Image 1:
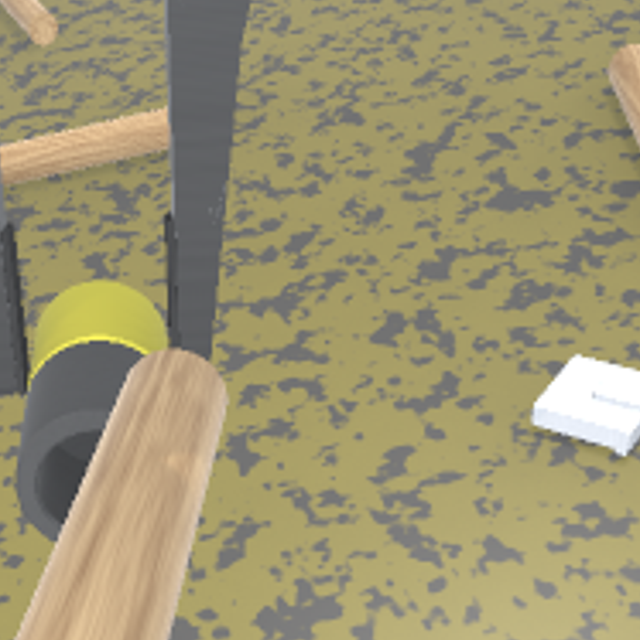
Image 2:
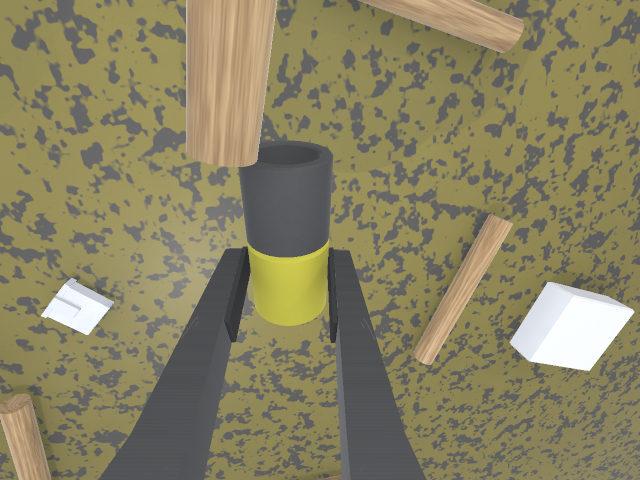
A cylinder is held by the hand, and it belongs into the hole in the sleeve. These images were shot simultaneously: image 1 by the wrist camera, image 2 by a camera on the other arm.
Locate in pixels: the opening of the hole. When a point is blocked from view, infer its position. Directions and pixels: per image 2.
(285, 152)

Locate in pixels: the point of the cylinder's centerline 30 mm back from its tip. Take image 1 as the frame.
(117, 570)

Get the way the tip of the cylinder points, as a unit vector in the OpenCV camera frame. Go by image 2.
[-0.22, 0.83, 0.51]

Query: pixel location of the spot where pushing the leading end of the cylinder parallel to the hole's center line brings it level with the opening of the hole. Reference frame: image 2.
(225, 173)

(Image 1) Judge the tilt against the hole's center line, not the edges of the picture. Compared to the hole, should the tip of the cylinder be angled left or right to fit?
Left.

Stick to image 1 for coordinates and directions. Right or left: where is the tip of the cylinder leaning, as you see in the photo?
right

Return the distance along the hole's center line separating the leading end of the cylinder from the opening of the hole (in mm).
3 mm

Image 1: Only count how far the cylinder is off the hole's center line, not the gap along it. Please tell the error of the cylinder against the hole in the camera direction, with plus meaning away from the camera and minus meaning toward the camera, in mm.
-12 mm

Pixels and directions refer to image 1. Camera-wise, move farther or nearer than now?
Farther

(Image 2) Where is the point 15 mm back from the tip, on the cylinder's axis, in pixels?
(230, 41)

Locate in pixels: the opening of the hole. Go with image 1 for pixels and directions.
(98, 487)

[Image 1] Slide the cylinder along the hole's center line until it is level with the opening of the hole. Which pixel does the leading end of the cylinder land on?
(173, 384)

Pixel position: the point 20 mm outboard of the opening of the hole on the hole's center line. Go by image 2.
(281, 27)

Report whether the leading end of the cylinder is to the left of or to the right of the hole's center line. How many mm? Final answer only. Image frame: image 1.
Right, 8 mm

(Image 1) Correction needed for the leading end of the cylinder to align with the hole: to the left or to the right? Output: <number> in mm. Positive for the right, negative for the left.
-8

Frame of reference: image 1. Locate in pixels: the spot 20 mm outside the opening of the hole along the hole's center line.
(97, 594)

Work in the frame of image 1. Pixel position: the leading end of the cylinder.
(175, 397)

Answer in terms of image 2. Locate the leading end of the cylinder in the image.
(222, 153)

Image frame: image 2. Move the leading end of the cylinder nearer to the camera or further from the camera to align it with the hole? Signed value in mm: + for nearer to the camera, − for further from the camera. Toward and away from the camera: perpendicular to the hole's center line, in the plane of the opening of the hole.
-10

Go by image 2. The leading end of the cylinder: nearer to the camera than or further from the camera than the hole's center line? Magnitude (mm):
Nearer, 10 mm
